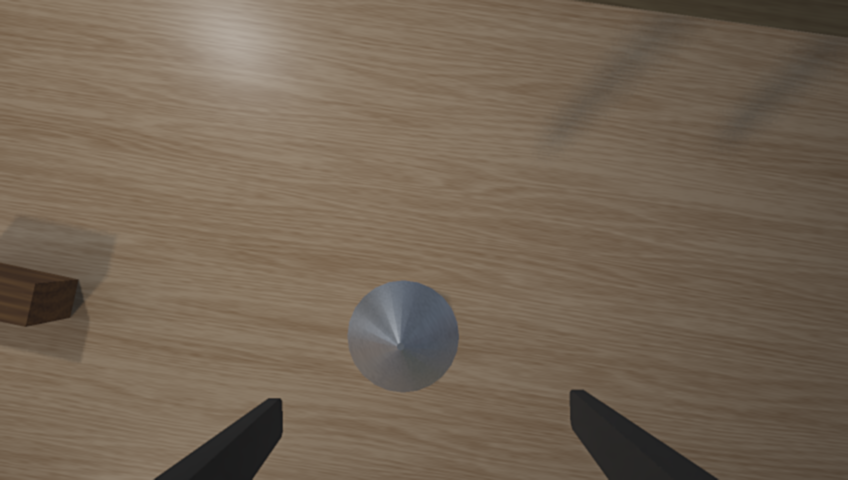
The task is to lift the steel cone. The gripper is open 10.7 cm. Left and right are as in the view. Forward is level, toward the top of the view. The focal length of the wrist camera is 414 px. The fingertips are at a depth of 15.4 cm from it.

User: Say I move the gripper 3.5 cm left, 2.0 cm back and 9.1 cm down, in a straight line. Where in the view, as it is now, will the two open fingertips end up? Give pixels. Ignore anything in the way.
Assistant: (277, 386) and (457, 381)

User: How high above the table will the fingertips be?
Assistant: 4.6 cm

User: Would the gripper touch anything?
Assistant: No.

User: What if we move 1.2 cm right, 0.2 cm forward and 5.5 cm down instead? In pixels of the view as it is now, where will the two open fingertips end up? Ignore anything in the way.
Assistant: (345, 366) and (556, 360)

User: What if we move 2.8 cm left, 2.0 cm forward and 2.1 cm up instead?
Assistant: (174, 379) and (503, 369)

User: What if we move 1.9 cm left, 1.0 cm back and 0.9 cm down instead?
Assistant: (242, 431) and (512, 424)
